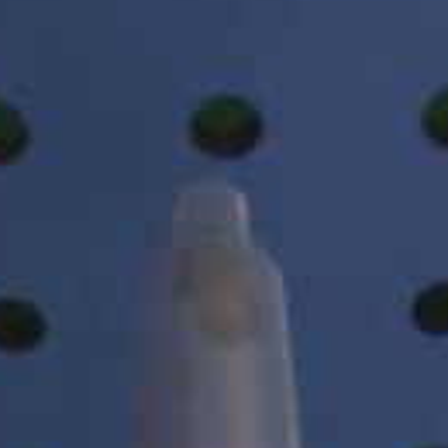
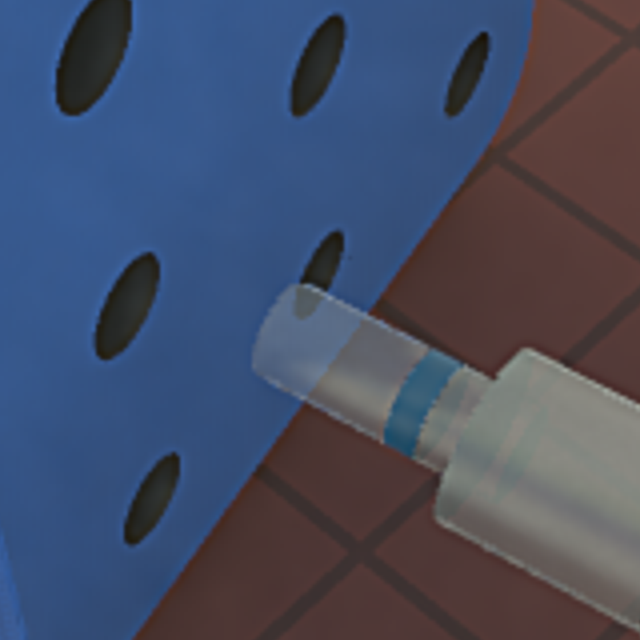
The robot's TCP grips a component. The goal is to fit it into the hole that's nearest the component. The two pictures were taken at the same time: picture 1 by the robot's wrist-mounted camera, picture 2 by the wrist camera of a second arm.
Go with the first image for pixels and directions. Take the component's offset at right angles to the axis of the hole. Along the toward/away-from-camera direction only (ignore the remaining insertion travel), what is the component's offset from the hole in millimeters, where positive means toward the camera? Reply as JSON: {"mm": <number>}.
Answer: {"mm": -5.2}

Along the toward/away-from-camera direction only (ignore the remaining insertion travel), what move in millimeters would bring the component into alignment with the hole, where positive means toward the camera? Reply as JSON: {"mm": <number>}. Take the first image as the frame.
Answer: {"mm": 5.2}

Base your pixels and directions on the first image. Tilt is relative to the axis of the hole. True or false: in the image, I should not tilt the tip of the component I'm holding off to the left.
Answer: False

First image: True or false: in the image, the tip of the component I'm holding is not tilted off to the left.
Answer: True

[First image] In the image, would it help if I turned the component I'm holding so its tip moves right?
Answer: No

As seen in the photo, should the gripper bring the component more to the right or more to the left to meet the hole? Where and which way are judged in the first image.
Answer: It should bring it more to the right.
